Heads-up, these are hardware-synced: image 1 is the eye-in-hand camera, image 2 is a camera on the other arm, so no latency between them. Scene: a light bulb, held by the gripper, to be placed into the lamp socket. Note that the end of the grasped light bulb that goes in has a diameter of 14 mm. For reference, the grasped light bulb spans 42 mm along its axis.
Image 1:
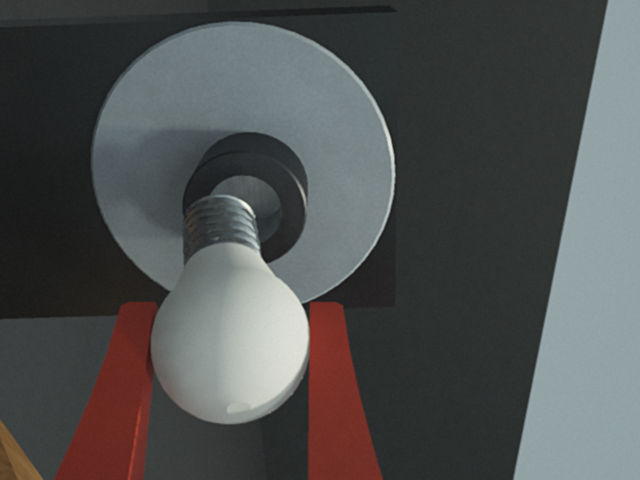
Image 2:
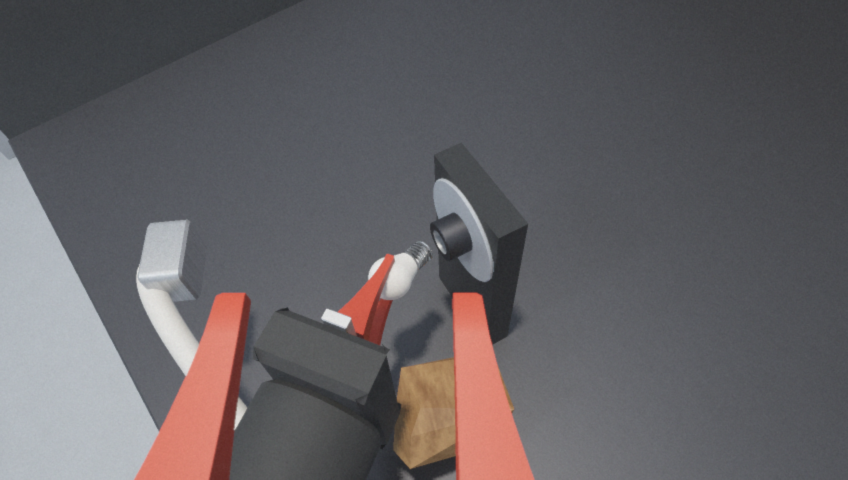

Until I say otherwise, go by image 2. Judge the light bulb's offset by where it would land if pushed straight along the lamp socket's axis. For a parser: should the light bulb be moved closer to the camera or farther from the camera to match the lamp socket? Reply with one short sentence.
It should be moved closer to the camera.

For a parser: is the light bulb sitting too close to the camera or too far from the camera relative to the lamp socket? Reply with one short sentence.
It is too far from the camera.

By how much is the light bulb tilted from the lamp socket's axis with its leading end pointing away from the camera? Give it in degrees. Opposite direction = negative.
+19

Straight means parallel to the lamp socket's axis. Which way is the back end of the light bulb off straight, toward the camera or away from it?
Toward the camera, by 19°.

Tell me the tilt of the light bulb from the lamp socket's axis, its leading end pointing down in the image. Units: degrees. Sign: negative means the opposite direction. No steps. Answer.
-12
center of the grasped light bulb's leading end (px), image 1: (218,220)
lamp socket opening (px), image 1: (244,211)
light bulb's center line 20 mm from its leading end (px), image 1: (227,297)
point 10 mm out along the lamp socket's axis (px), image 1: (239,230)
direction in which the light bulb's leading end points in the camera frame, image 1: [-0.18, -0.67, 0.72]
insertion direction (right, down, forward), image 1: [0.00, -0.40, 0.92]
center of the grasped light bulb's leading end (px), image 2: (424,250)
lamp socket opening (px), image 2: (439,242)
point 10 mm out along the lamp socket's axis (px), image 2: (425,249)
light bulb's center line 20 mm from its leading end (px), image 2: (401,268)
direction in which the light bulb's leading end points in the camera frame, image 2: [0.66, -0.53, 0.53]
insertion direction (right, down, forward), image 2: [0.88, -0.42, 0.24]
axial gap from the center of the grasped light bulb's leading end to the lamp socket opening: 9.5 mm
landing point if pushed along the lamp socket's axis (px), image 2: (438,243)
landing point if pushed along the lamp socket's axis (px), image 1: (225,203)

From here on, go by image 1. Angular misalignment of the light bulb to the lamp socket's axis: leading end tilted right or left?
left

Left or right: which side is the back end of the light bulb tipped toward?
Right

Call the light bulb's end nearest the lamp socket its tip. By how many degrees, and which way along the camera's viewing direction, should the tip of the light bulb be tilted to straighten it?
15° away from the camera
